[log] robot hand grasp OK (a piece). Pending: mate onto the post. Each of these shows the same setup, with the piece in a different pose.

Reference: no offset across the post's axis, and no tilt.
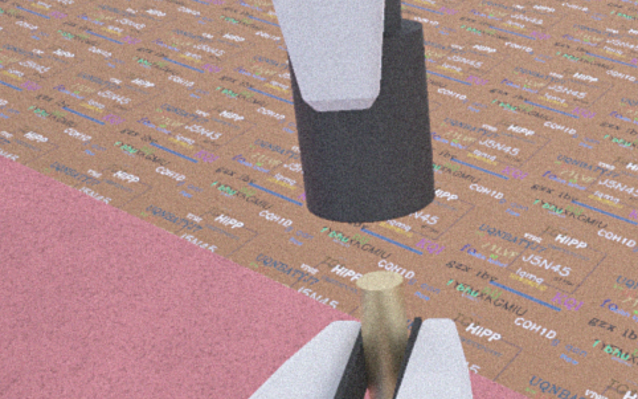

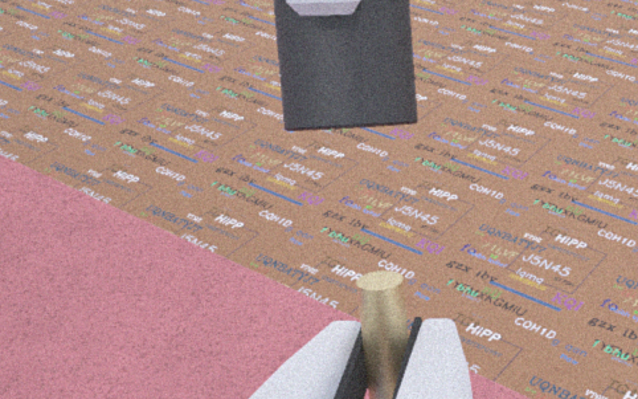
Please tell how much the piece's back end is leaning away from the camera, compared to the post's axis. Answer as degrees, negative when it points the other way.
16
